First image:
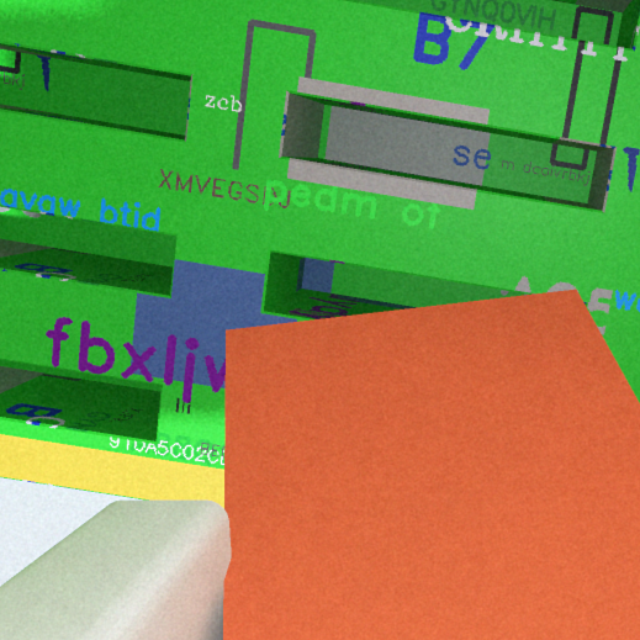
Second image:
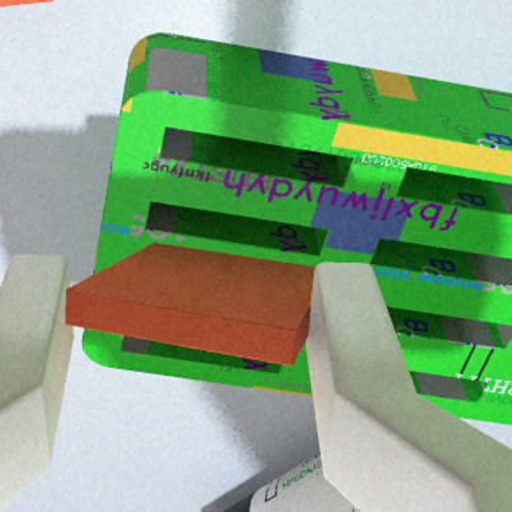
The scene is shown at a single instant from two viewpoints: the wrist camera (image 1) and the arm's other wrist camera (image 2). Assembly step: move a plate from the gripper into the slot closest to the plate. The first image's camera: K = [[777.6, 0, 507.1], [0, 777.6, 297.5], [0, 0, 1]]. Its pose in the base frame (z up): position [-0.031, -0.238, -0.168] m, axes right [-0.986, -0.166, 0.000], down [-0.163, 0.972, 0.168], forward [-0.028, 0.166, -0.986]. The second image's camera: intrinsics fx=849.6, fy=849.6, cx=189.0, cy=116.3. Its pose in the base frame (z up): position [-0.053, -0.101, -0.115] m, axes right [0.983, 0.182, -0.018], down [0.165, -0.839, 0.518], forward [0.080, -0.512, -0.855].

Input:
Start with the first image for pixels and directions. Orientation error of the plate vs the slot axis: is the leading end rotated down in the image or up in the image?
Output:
Up
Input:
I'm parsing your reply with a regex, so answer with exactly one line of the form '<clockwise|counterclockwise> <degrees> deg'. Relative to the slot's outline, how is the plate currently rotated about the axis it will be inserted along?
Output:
counterclockwise 10 deg
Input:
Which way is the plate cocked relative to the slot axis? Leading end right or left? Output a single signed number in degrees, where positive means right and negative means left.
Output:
-15
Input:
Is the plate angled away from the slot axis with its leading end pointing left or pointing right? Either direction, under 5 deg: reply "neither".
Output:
Left
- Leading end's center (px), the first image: (410, 327)
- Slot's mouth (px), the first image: (423, 307)
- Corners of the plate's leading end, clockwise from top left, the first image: (225, 328), (575, 288), (570, 326), (233, 369)
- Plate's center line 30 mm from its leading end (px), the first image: (473, 556)
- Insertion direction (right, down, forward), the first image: [0.00, -0.17, 0.99]
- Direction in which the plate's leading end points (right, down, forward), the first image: [-0.27, -0.61, 0.75]
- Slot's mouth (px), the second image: (236, 229)
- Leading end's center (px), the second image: (239, 268)
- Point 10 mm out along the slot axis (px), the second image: (238, 259)
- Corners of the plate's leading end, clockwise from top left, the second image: (154, 242), (331, 268), (328, 296), (152, 268)
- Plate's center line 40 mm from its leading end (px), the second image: (187, 315)
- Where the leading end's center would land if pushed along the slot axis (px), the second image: (237, 230)
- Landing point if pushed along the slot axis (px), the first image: (423, 306)
